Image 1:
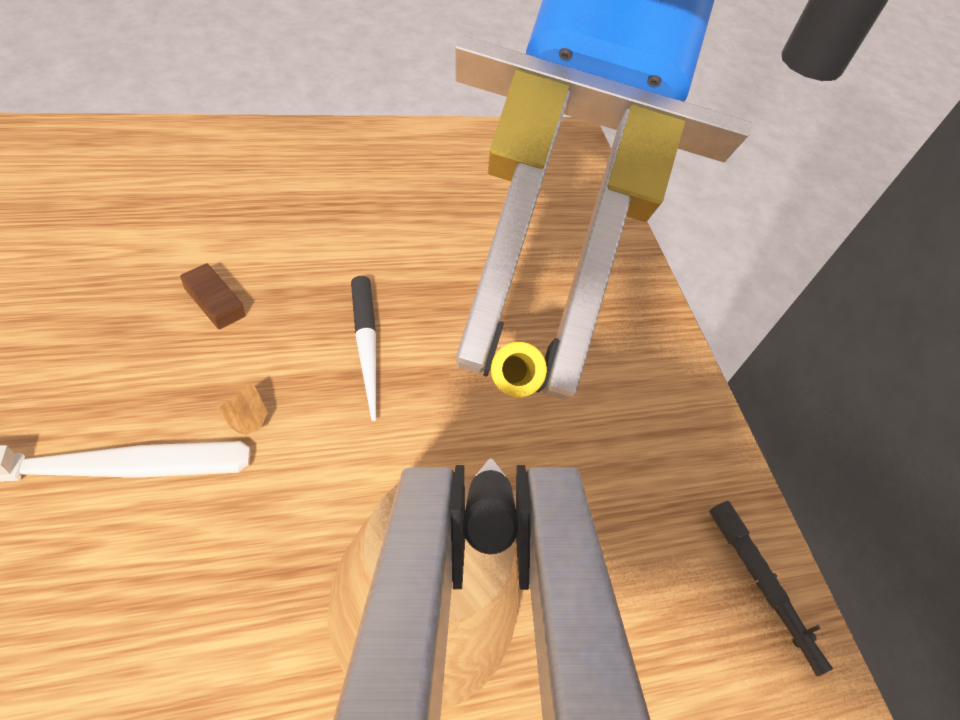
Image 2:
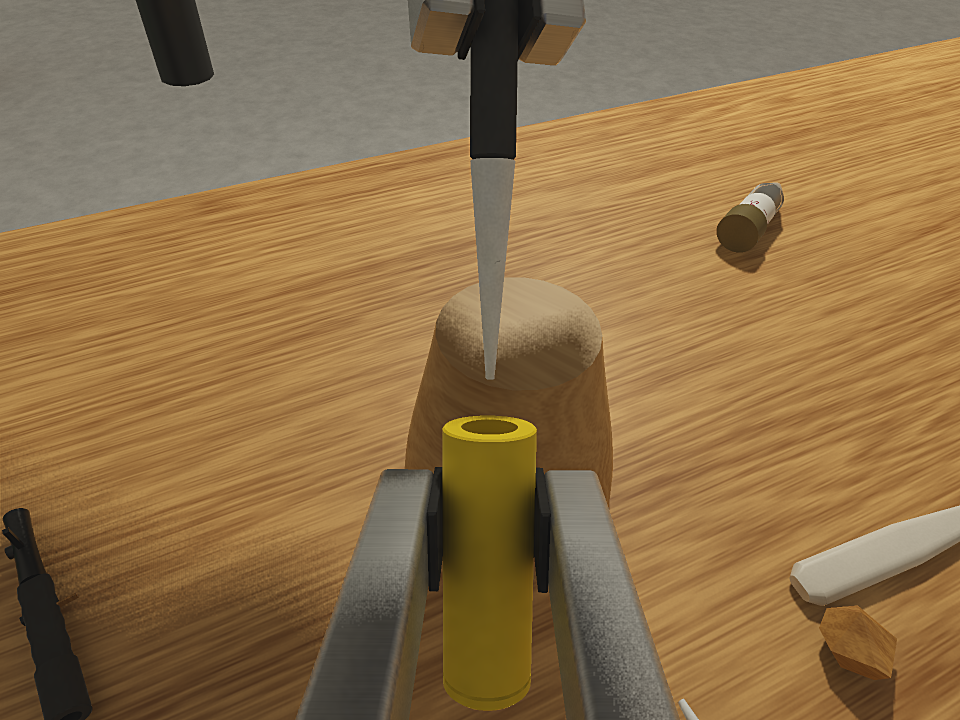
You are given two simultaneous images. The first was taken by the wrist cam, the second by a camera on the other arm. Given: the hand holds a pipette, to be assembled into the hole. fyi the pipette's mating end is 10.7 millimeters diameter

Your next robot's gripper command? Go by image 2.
Move the pipette 32.3 mm toward the viewer. Then guide it straight in.
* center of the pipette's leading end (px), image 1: (490, 461)
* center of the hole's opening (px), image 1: (518, 369)
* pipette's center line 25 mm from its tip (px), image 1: (490, 473)
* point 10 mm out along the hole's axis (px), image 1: (520, 369)
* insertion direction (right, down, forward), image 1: [0.02, 0.02, 1.00]
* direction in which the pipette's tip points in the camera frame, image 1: [0.02, 0.02, 1.00]
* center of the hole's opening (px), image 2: (489, 426)
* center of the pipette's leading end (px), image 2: (490, 378)
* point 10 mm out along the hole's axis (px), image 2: (490, 377)
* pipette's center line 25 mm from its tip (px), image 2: (491, 277)
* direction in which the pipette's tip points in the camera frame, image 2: [-0.01, 0.99, 0.16]
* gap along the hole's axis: 3.5 mm
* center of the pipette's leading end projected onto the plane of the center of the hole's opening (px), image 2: (489, 392)
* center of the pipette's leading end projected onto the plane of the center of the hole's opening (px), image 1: (490, 460)
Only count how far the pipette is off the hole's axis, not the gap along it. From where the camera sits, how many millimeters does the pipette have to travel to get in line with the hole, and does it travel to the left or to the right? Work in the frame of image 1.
9.6 mm, to the right
